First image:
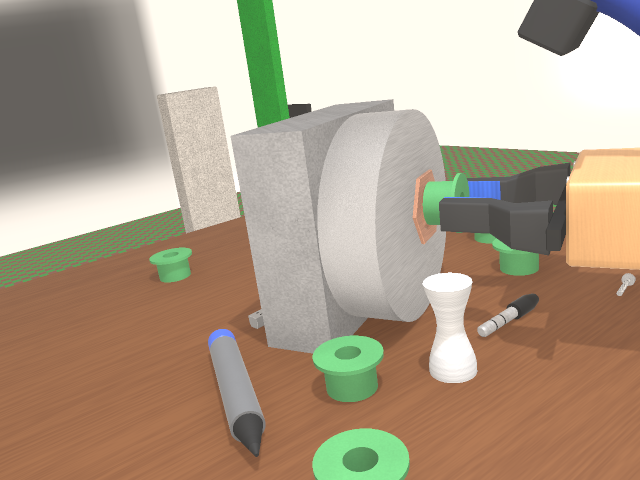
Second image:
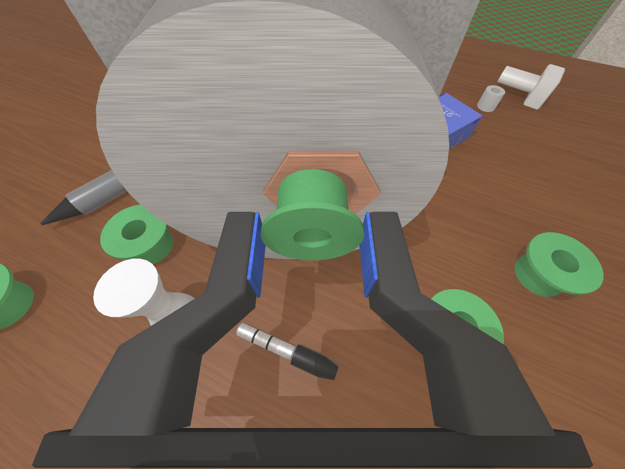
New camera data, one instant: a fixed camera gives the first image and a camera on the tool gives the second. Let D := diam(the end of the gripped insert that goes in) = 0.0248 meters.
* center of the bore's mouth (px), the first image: [428, 206]
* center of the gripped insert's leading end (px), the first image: [429, 203]
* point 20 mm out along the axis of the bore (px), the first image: [462, 206]
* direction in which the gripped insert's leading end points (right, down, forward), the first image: [-0.88, -0.03, 0.48]
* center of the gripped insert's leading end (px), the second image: [312, 193]
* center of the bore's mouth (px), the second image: [321, 194]
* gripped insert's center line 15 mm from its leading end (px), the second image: [312, 228]
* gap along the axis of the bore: 2.1 mm
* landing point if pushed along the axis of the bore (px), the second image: [312, 189]
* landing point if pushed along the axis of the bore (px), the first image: [426, 203]
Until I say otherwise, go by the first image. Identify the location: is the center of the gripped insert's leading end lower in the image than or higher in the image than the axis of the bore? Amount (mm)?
higher, 2.0 mm
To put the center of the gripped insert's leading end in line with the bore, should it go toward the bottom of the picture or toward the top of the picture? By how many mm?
down, 2.0 mm
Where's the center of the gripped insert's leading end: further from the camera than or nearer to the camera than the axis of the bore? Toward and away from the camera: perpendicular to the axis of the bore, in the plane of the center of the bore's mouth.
nearer
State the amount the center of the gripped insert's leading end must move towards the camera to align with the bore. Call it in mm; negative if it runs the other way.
-4.2
